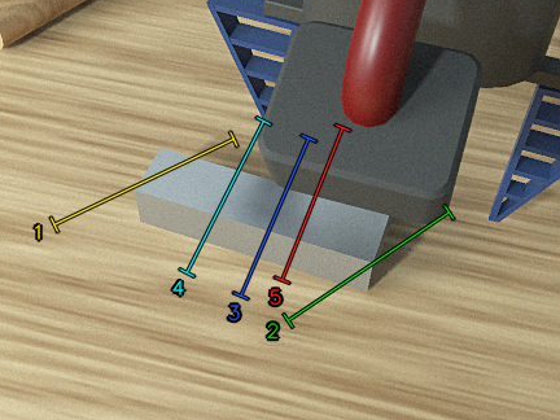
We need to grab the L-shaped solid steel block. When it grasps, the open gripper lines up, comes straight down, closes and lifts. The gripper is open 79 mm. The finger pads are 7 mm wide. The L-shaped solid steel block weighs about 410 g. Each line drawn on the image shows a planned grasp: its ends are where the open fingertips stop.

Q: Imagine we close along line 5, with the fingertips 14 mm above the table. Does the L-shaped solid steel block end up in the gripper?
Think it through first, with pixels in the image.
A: Open fingertips: (282, 280) and (342, 127)
Way in: clear.
The fingers overlap it by 5 mm from their tips.
Width at the pads: 23 mm
Once gripped, the pads press on it about 5° from head-on.
Weight: about 410 g
Center of mass: (282, 214), 11 mm horizontally from the middle of where it's gripped
The pads can hold that.
Answer: Yes
